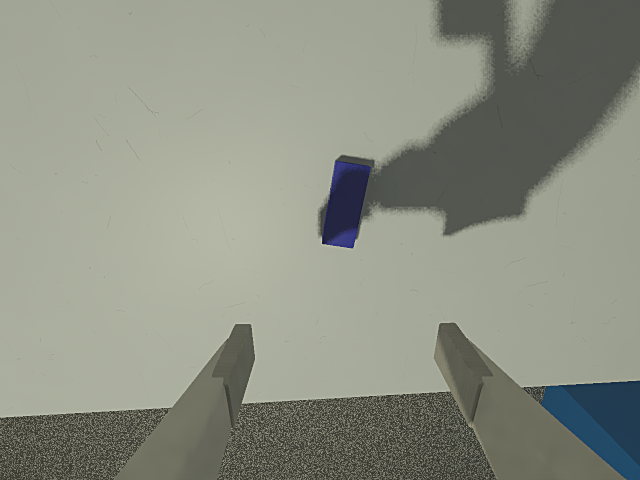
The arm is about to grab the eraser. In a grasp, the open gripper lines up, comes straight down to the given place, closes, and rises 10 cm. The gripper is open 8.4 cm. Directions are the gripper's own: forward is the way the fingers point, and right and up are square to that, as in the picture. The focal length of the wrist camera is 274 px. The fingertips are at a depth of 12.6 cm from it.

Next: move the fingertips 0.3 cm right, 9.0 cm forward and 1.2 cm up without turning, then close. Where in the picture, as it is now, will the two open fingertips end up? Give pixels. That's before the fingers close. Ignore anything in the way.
(283, 246) and (395, 246)

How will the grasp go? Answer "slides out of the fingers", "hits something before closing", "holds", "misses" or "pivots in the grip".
holds
